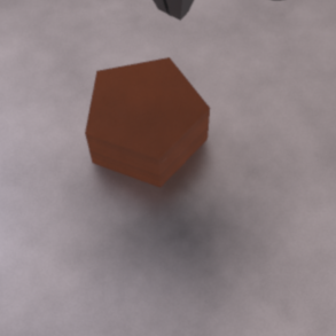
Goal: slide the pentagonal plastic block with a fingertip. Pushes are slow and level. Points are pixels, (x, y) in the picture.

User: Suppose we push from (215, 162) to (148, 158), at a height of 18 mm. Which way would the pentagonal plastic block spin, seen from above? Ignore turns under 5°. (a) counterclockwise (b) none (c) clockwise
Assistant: c

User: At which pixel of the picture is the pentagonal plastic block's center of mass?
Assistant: (145, 120)
